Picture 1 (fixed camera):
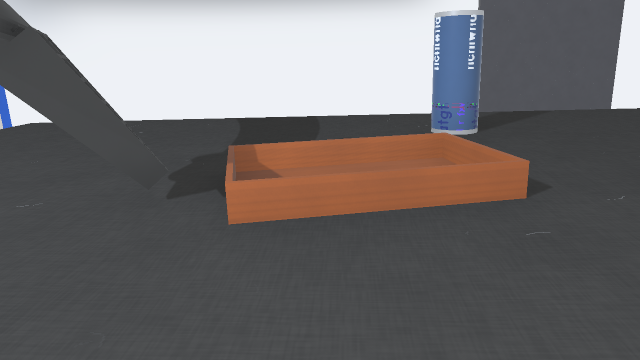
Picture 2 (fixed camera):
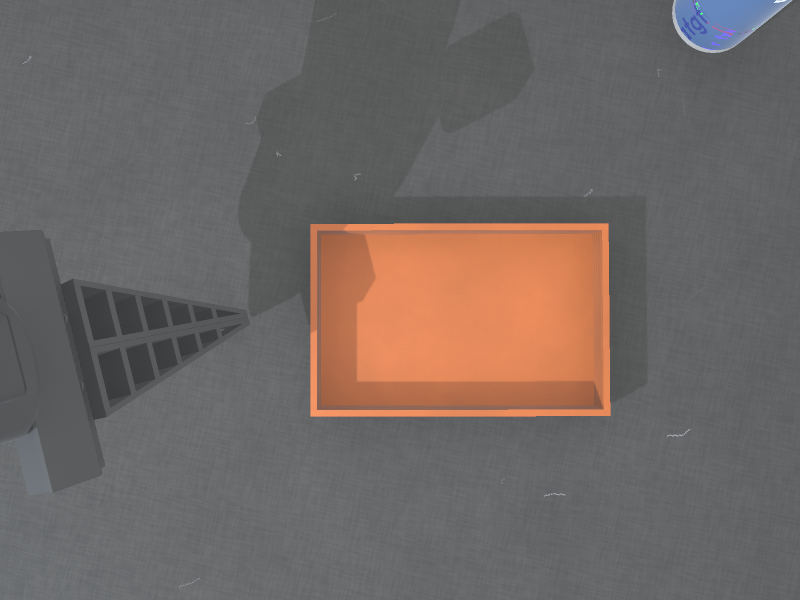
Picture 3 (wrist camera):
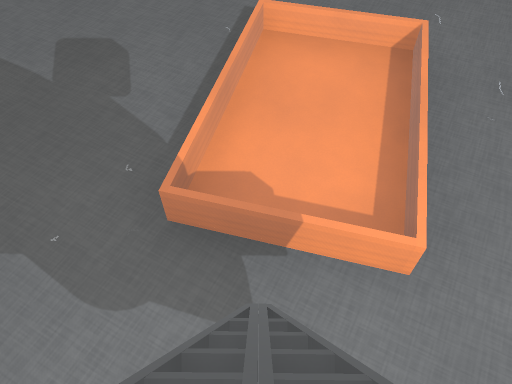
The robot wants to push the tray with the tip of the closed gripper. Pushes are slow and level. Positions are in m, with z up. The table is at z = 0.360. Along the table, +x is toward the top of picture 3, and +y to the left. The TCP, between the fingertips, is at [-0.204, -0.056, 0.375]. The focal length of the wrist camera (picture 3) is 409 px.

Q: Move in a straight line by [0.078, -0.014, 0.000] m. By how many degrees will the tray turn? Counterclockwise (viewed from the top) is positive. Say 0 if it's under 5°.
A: 0

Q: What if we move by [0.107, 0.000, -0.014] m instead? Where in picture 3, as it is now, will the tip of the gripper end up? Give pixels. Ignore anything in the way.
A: [257, 150]

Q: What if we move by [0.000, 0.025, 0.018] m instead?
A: [187, 308]

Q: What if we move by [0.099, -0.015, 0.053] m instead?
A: [293, 55]
